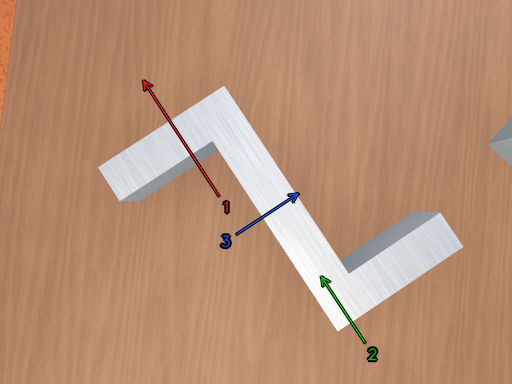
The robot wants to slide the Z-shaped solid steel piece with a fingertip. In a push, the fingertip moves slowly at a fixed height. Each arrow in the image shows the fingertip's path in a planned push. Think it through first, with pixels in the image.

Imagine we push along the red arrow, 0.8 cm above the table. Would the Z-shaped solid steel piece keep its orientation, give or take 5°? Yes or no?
Center of mass: (278, 206)
Path: (218, 195) to (143, 81)
Looking along the push, its line passes 2.8 cm left of the center of mass.
Pushing on the left turns it clockwise.
Answer: No
